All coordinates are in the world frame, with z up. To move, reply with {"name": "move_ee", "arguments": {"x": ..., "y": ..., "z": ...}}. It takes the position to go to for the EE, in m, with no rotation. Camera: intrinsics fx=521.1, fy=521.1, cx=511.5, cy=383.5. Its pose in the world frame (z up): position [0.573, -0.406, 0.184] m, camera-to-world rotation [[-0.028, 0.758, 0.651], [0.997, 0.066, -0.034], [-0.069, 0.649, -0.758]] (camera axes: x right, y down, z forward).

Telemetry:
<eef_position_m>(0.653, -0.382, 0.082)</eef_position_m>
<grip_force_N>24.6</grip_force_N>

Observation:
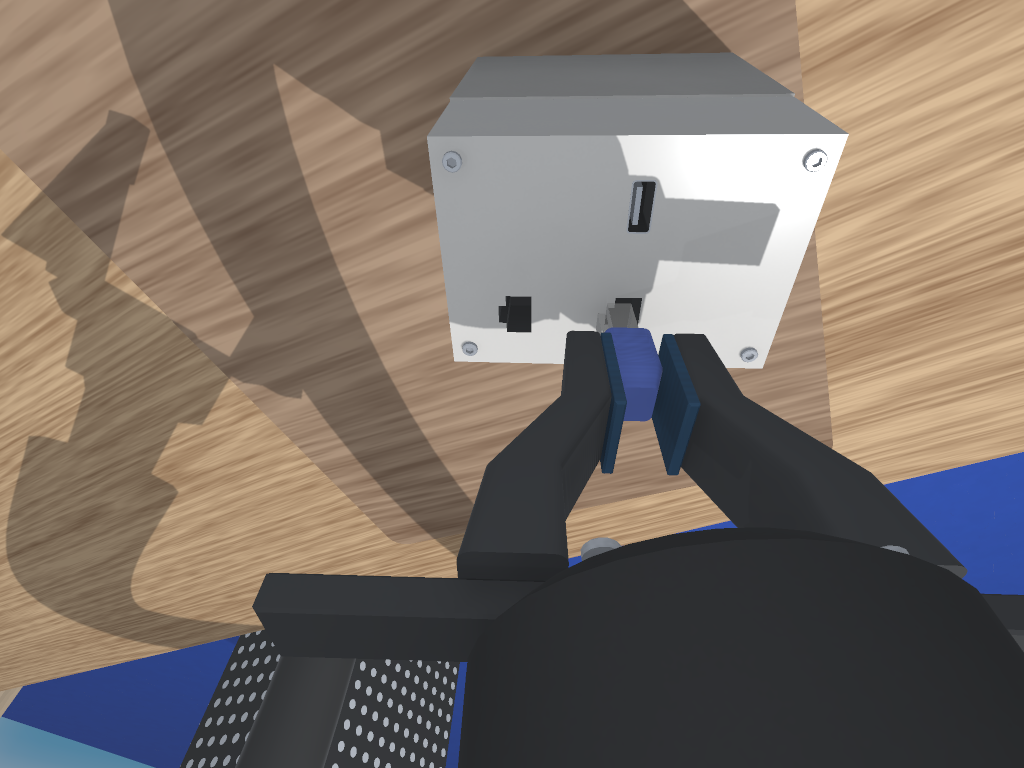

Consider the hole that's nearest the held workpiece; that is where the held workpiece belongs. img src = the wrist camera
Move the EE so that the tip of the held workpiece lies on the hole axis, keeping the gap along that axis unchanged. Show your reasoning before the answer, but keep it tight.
Now at (0.653, -0.382, 0.082)
Move by (0.000, 0.003, 0.000)
x: 0.653 + 0.000 = 0.653
y: -0.382 + 0.003 = -0.379
z: 0.082 + 0.000 = 0.082
Answer: {"name": "move_ee", "arguments": {"x": 0.653, "y": -0.379, "z": 0.082}}
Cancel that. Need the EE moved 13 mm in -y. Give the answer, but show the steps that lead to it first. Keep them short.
Now at (0.653, -0.382, 0.082)
Move by (0.000, -0.013, 0.000)
x: 0.653 + 0.000 = 0.653
y: -0.382 - 0.013 = -0.395
z: 0.082 + 0.000 = 0.082
Answer: {"name": "move_ee", "arguments": {"x": 0.653, "y": -0.395, "z": 0.082}}
